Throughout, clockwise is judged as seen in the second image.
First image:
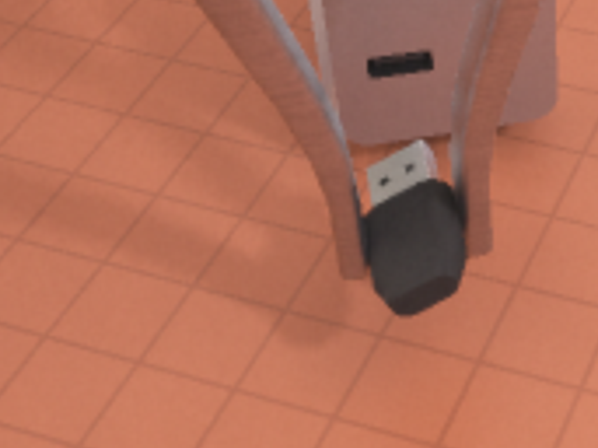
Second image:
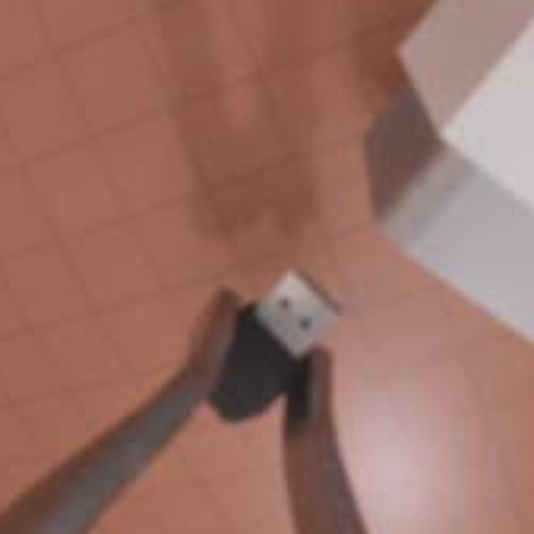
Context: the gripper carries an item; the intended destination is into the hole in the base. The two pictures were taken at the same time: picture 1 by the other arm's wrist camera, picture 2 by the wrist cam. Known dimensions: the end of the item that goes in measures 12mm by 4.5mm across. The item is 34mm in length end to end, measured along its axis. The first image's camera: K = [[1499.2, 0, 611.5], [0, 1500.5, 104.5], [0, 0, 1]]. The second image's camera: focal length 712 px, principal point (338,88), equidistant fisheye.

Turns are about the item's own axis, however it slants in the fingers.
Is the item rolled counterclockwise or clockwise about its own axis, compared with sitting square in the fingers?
Clockwise
